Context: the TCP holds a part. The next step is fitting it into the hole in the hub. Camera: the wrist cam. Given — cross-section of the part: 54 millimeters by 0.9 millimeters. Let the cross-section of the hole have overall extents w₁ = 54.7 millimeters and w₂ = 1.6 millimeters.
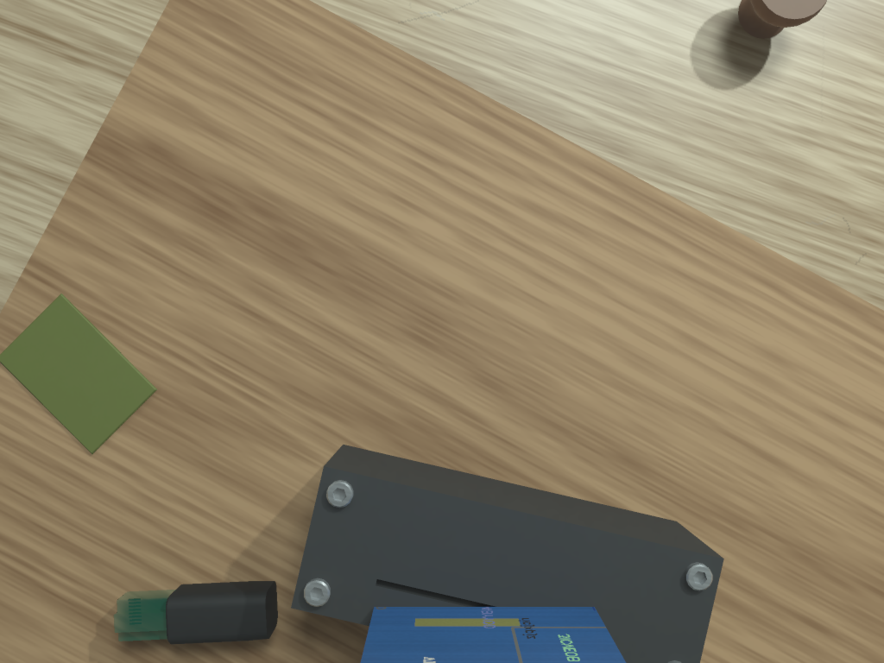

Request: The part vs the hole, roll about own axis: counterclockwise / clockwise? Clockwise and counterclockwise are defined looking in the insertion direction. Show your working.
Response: Across its tip, its midline runs from (379, 608) to (588, 608)
Matched to the hole, that would run from (382, 585) to (586, 632)
So it's rolled about 13° counterclockwise
So: Counterclockwise
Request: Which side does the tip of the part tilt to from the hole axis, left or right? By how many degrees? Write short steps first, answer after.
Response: Tip at (484, 608)
20 mm back along its center line: (489, 643)
If it were straight, that would be at (489, 643)
The difference has a component of 0.0 px left
At about 4.6 px/mm, that's 0.0 / 4.6 = 0.0 mm
Its tail end leans asin(0.0 / 20) = 0° that way
So: 0°
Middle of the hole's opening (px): (484, 607)
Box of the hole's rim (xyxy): [378, 579, 591, 635]
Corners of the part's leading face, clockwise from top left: (379, 606), (588, 606), (588, 610), (379, 610)
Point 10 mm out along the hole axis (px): (487, 623)
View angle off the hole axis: 21°
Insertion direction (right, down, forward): [0.00, 0.00, 1.00]
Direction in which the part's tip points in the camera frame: [0.00, 0.00, 1.00]
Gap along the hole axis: 0.2 mm
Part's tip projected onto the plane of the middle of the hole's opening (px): (484, 608)
